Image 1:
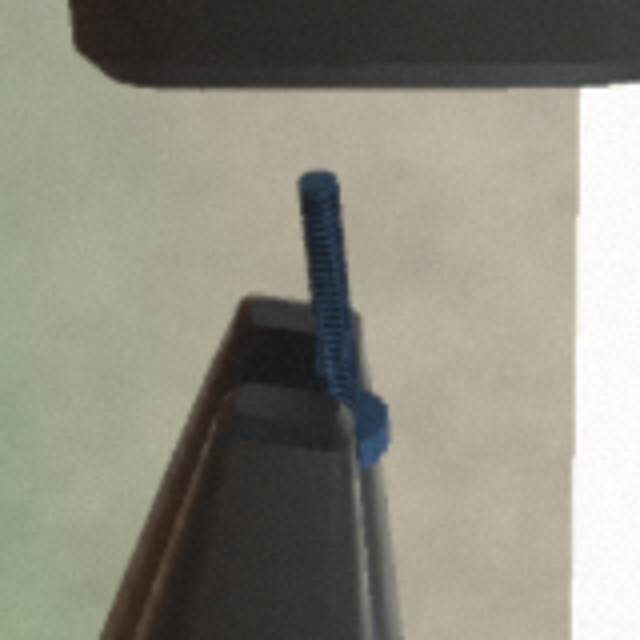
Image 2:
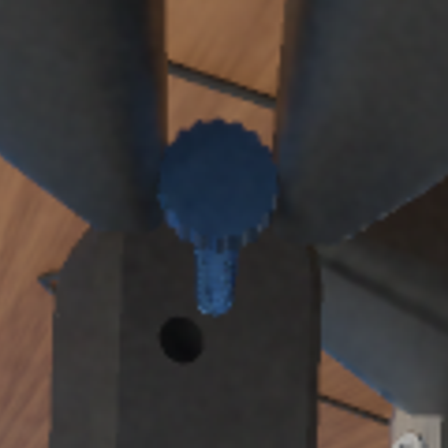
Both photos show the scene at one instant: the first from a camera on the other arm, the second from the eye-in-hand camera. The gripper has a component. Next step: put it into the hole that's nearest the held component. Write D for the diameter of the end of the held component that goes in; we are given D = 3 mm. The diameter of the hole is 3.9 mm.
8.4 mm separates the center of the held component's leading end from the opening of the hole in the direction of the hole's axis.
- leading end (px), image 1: x=317, y=180
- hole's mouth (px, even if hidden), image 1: x=331, y=56
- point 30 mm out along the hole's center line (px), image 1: x=351, y=464
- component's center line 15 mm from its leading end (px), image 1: x=335, y=349
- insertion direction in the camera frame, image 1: [0.00, -0.92, -0.39]
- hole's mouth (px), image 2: x=181, y=339
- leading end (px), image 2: x=215, y=296
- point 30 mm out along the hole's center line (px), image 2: x=327, y=226
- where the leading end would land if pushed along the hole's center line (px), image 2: x=181, y=323
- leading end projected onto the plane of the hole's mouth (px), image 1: x=310, y=56
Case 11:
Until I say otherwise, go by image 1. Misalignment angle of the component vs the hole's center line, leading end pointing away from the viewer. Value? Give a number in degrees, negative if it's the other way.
-18
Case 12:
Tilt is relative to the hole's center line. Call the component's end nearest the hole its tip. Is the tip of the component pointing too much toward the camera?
Yes
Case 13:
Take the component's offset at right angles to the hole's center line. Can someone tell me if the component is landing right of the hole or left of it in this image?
It's landing left of it.
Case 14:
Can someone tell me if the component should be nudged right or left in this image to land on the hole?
It should be nudged right.
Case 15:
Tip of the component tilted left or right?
Left
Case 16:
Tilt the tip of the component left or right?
Right
